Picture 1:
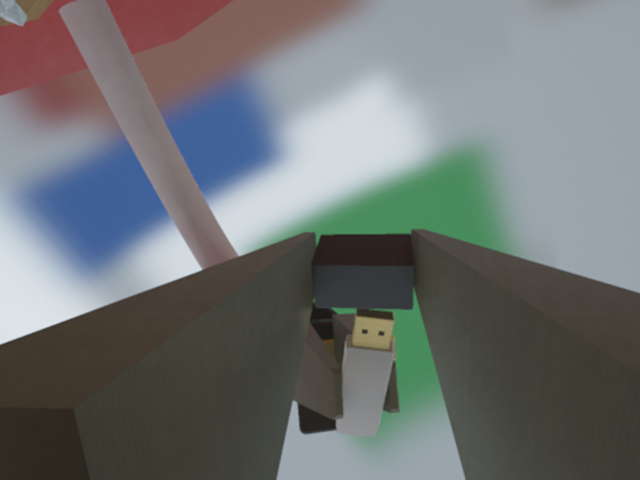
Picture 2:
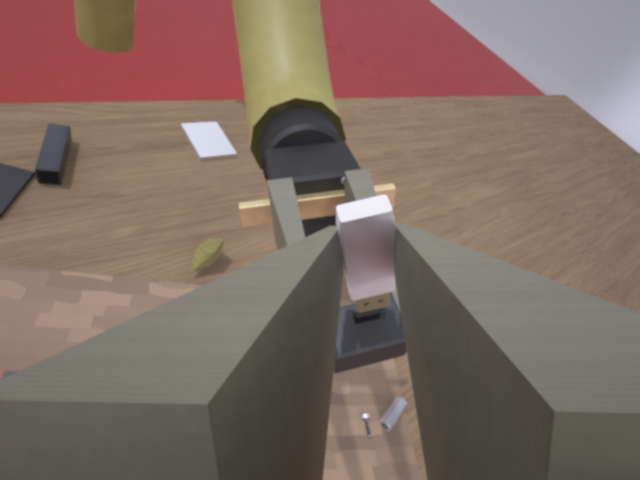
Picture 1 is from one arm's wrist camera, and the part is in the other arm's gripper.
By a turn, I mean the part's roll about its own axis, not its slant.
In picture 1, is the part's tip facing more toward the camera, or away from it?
Toward
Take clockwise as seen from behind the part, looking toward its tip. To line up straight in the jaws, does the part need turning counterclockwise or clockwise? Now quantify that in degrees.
Clockwise, 13°
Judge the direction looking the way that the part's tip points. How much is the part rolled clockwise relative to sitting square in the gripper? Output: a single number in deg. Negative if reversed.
-13
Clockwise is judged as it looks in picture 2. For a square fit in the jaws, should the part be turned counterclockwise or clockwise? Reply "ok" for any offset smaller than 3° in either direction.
Clockwise
